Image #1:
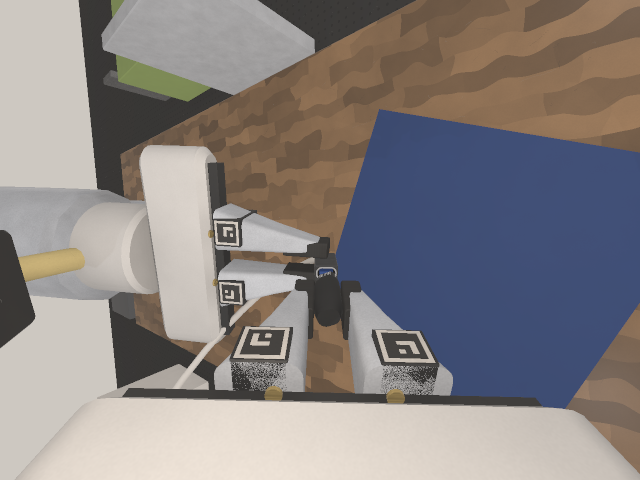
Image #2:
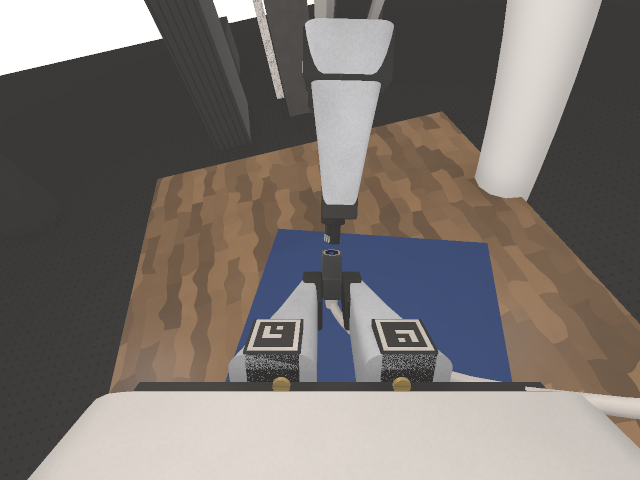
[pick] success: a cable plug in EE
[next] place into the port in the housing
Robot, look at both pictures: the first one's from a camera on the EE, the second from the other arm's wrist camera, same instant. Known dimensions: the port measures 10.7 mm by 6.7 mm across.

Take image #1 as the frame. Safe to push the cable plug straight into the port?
No. Turn the cable plug 21° clockwise, as seen from its back end. Then slide it straight in.
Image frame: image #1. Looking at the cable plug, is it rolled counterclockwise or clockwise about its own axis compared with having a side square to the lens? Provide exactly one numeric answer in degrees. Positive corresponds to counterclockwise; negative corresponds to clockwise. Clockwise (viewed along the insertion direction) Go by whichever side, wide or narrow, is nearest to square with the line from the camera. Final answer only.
17
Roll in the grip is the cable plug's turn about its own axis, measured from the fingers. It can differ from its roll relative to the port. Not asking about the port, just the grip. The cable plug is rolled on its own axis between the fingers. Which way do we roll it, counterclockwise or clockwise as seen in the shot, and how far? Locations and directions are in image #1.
Clockwise, 22°
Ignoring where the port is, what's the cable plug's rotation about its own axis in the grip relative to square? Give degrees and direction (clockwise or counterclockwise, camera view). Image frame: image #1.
22° counterclockwise
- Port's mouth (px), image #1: (326, 273)
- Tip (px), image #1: (326, 277)
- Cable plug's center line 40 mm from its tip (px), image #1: (328, 316)
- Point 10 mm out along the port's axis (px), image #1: (327, 280)
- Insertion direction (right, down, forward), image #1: [-0.03, -0.30, 0.95]
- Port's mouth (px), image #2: (331, 252)
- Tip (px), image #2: (332, 242)
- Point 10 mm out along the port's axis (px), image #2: (331, 233)
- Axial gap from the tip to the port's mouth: 5.3 mm
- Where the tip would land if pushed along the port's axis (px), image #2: (332, 252)
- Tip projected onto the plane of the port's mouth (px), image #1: (326, 273)
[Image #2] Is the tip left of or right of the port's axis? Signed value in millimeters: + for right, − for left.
0.2
